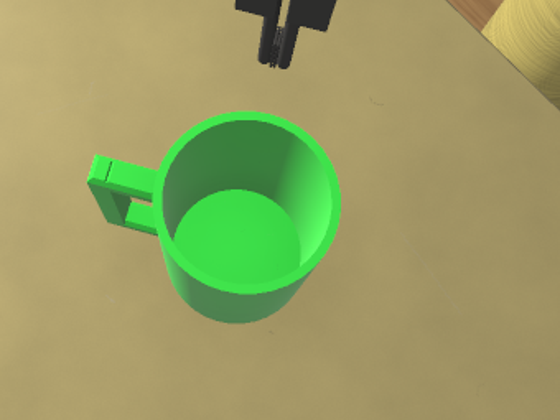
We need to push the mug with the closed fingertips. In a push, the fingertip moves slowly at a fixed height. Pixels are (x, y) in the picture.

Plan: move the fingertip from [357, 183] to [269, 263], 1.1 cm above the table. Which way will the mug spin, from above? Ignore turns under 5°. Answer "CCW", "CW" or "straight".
CW
